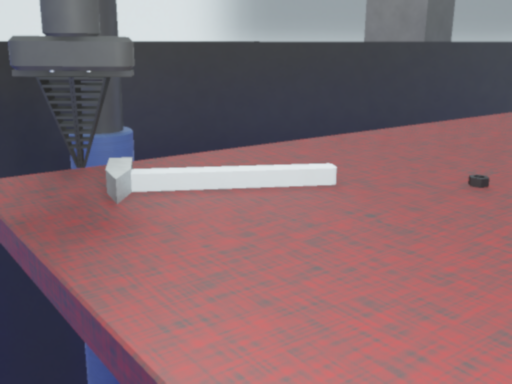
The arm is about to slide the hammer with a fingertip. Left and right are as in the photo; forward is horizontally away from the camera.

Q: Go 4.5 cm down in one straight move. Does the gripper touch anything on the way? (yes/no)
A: yes
